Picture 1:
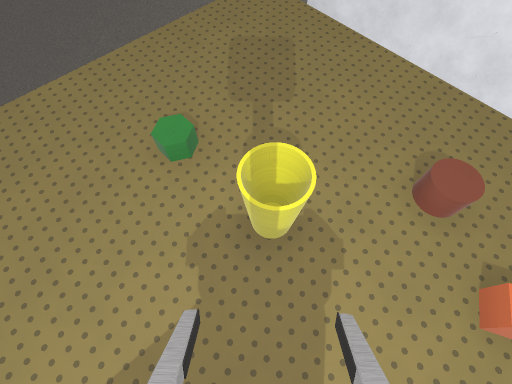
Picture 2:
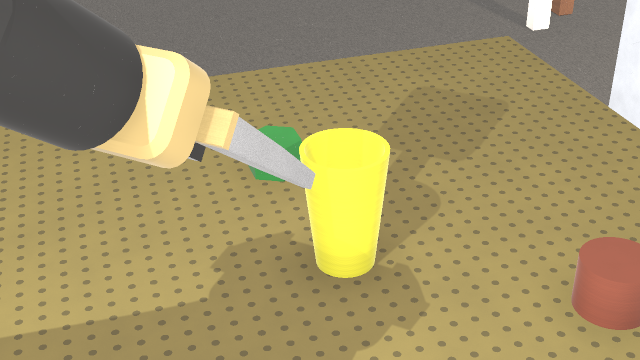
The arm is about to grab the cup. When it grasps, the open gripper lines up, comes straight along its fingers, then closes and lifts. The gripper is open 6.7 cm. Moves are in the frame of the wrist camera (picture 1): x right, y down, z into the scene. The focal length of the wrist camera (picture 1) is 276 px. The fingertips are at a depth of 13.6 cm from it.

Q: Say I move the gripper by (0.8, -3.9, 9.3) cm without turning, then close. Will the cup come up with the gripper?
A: No
